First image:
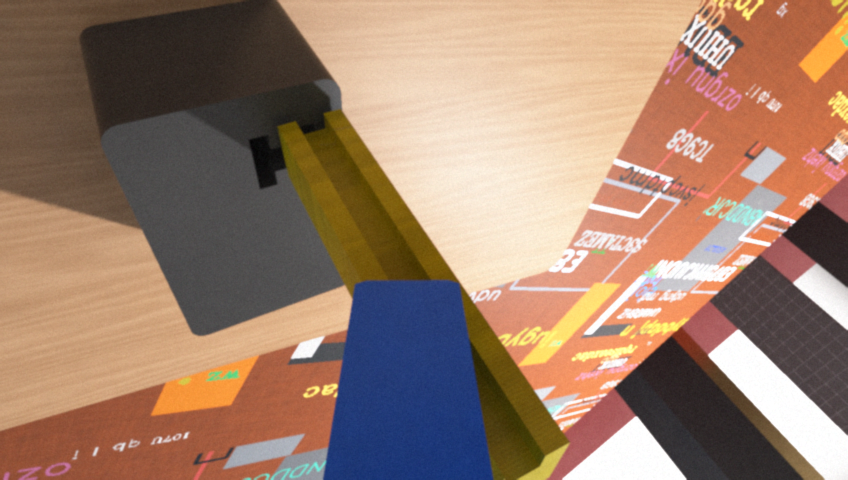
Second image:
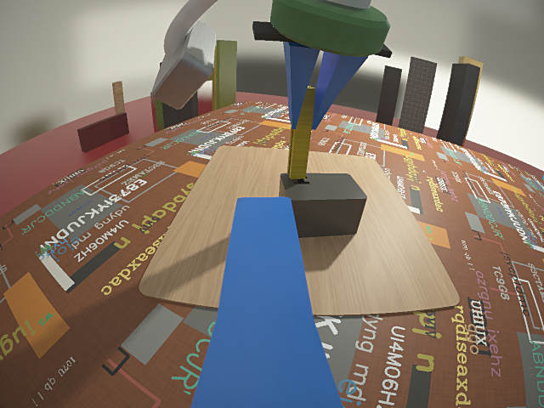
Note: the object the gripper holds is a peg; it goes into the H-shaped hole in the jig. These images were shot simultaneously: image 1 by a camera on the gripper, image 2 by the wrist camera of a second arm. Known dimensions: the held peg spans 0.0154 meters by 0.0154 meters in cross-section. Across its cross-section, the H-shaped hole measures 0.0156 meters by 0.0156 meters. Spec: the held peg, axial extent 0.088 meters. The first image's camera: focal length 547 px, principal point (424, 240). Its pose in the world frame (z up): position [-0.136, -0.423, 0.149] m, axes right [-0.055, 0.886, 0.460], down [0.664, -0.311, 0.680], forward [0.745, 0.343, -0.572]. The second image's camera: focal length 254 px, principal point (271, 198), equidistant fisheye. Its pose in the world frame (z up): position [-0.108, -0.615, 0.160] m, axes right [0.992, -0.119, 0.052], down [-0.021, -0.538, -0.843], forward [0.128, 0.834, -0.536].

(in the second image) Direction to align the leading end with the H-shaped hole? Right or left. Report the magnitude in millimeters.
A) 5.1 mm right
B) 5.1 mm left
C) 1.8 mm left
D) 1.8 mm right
A
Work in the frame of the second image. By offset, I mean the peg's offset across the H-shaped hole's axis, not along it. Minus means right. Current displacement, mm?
5.1 mm
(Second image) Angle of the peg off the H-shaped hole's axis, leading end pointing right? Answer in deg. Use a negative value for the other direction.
0
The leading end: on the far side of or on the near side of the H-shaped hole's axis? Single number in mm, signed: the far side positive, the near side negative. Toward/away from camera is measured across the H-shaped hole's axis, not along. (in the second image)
+5.6
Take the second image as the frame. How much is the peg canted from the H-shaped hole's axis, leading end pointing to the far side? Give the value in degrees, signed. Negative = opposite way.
0
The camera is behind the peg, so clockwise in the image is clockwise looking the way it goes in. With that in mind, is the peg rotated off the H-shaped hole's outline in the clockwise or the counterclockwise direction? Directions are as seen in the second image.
It's rotated off in the counterclockwise direction.
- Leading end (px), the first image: (314, 143)
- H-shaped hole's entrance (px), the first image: (286, 157)
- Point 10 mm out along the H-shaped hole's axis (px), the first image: (299, 182)
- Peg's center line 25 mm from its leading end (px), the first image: (354, 210)
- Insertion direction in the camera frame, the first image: [-0.46, -0.68, 0.57]
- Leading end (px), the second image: (296, 175)
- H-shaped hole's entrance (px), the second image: (300, 180)
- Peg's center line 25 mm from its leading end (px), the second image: (298, 152)
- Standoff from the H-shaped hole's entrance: 2.0 mm
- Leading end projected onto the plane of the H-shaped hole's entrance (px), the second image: (295, 176)
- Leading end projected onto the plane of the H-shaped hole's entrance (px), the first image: (311, 138)
